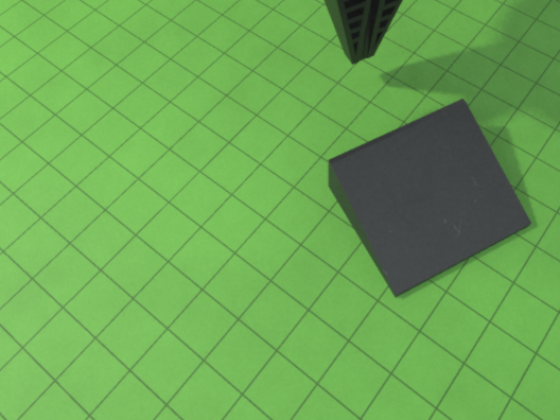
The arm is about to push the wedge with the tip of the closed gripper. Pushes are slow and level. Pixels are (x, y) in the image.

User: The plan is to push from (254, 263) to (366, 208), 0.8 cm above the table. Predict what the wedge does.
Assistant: It slides along with almost no turn.

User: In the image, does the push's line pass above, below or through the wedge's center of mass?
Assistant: Through it

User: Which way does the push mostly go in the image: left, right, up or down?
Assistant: right
